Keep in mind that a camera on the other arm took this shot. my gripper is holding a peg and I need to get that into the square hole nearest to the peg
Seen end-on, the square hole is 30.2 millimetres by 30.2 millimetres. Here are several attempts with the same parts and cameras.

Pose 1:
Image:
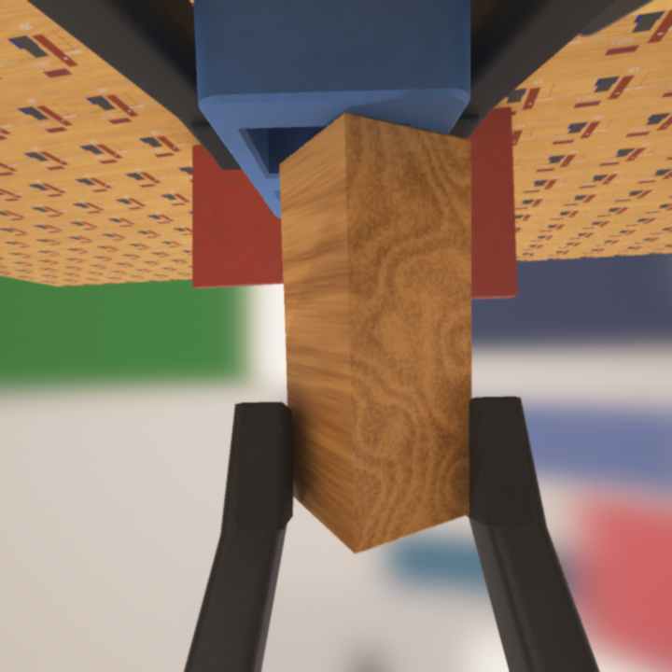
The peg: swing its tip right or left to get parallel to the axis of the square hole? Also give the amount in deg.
0.0°
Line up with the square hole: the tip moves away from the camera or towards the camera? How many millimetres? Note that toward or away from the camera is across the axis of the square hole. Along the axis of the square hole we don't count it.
Away, 2.9 mm
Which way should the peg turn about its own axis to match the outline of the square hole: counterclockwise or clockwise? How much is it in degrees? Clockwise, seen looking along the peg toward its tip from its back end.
Counterclockwise, 29.5°
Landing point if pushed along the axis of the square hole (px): [369, 149]
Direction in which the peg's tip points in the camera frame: [-0.02, -1.00, -0.07]

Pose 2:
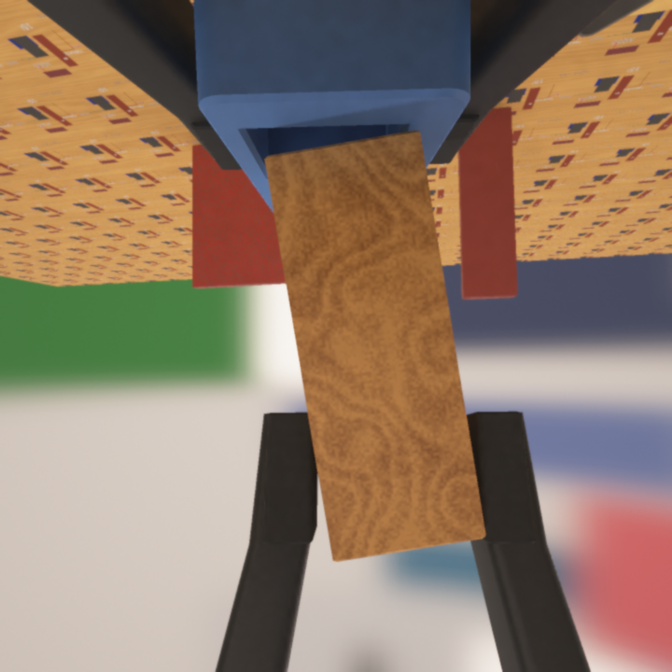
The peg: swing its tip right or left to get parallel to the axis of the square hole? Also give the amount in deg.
Right, 8.1°
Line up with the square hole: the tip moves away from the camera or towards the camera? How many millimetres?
Away, 0.7 mm
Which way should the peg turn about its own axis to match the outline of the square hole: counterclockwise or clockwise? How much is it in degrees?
0.0°
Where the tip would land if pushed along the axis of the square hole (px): [341, 154]
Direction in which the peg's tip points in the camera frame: [-0.17, -0.99, -0.02]

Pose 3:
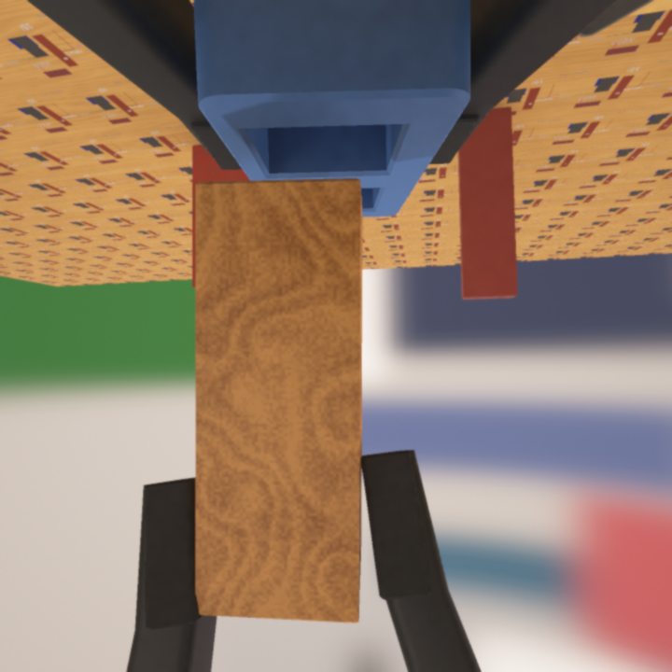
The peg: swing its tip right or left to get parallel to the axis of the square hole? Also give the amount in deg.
Left, 1.8°
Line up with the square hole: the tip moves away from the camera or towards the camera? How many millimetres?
Away, 5.5 mm
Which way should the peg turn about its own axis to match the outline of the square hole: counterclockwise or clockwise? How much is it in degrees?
Clockwise, 3.8°
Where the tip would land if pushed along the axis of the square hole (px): [289, 147]
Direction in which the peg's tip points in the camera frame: [0.00, -1.00, -0.01]

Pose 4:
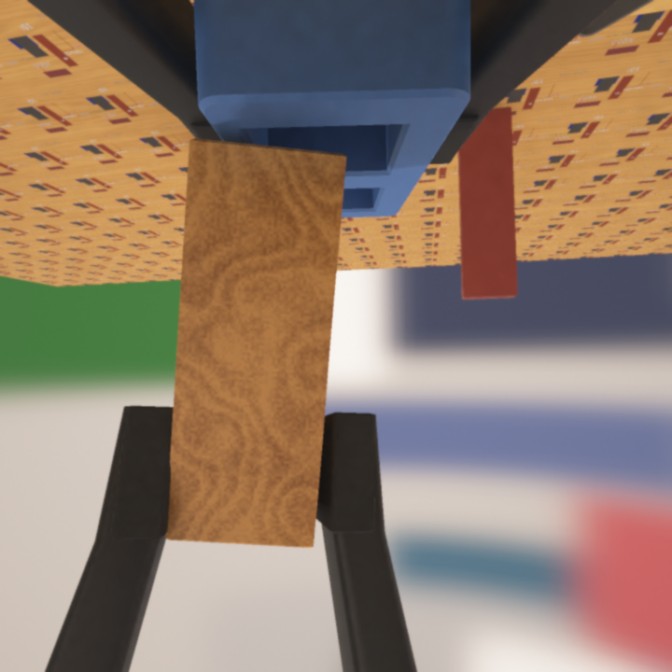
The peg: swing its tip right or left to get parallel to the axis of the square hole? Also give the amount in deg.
Left, 6.3°
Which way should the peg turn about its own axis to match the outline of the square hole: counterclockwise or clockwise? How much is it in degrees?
Counterclockwise, 3.0°
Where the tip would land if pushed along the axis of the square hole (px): [275, 157]
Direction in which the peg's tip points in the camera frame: [0.08, -0.99, -0.07]

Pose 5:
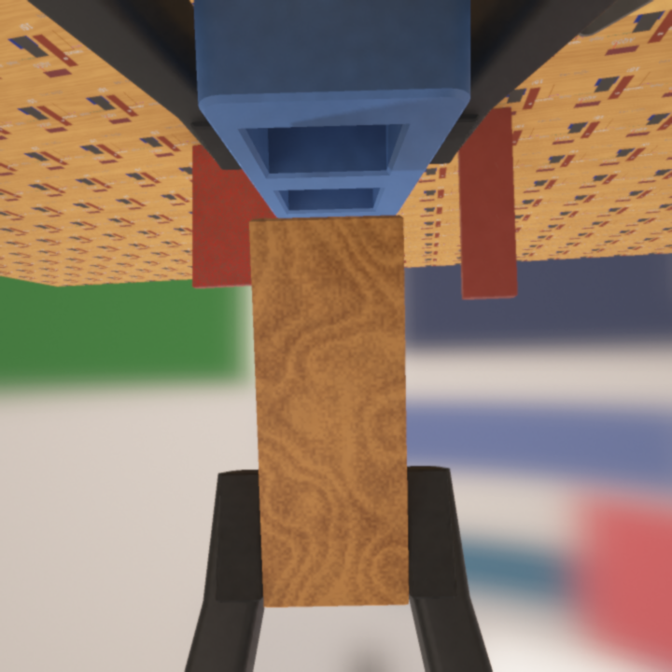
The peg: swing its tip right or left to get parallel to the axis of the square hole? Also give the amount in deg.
0.0°
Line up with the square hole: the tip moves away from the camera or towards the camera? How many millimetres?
0.0 mm
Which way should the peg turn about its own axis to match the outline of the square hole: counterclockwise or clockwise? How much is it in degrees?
0.0°
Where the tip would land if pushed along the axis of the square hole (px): [326, 155]
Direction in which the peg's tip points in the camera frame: [-0.02, -1.00, -0.07]
